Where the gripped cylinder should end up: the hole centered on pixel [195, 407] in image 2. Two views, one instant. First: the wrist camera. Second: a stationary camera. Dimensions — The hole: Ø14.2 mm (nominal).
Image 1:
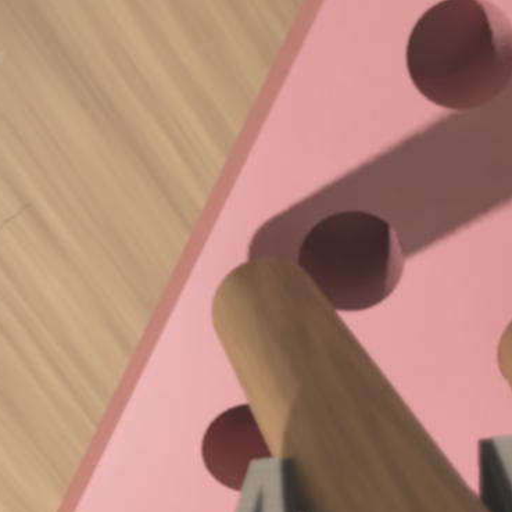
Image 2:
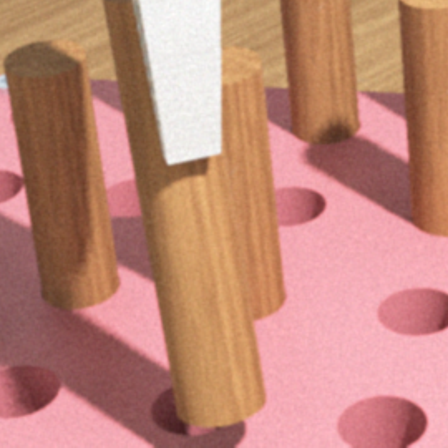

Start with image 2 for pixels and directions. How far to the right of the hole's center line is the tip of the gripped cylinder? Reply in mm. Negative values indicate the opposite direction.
4.2
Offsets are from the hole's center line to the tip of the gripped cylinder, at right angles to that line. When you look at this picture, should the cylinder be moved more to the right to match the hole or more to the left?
left
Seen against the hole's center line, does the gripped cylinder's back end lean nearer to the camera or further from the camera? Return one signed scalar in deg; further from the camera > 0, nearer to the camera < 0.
11
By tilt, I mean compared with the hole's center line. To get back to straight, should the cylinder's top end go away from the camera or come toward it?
Toward
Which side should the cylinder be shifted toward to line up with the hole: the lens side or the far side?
the far side
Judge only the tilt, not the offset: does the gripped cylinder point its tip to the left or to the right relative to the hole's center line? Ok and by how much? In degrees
right, 2°
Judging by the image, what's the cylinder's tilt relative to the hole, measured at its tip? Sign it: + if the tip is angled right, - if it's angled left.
2°
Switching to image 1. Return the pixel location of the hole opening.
(351, 262)
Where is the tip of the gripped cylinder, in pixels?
(265, 309)
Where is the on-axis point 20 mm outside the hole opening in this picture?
(366, 321)
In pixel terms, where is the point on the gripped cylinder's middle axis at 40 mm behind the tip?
(353, 454)
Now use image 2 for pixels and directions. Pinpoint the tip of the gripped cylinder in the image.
(221, 404)
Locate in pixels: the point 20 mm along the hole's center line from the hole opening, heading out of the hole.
(181, 302)
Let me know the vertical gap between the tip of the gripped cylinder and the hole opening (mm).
8.1 mm
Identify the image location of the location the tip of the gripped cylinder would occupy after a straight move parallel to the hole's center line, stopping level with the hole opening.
(227, 447)
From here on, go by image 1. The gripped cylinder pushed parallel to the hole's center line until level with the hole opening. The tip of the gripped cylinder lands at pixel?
(264, 285)
